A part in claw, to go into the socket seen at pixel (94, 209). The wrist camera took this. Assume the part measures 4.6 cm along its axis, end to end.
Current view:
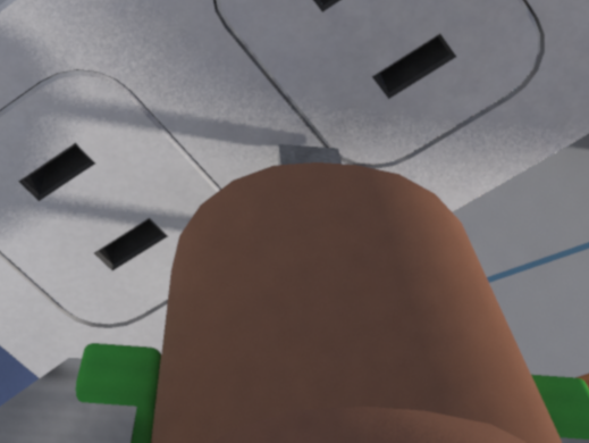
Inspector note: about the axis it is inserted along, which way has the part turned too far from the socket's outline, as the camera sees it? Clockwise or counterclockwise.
clockwise
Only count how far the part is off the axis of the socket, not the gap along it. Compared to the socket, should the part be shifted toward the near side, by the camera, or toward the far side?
Toward the far side, 1.3 mm.
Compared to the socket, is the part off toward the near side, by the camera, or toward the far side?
Toward the near side, 1.3 mm.
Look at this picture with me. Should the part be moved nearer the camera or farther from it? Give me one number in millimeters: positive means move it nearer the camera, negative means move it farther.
-1.3 mm
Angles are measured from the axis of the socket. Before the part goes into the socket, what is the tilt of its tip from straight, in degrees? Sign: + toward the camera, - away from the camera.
-6°
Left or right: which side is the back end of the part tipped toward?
Left
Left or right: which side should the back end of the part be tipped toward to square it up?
Right
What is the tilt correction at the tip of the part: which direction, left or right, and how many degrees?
Left, 4°
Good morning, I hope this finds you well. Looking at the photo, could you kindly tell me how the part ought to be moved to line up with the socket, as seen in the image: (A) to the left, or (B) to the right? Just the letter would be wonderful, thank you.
A
